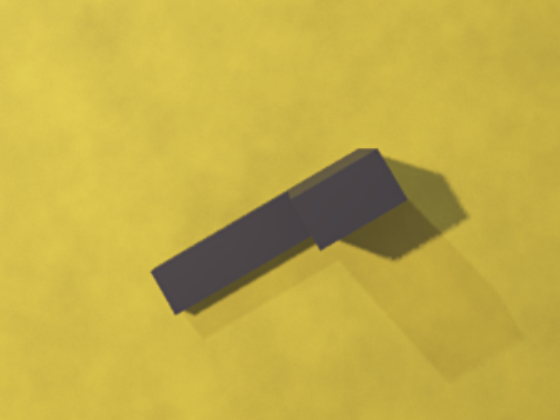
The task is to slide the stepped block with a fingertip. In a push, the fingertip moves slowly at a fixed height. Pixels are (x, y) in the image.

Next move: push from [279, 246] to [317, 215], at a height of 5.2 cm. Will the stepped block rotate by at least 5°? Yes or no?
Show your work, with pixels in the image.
In the image, it goes mostly right.
The center of mass is at [310, 210]. Projected to the push's height, it's at [313, 217].
The push's line passes through the center of mass.
Pushing right, through the center of mass, slides it with almost no turn.
Answer: No
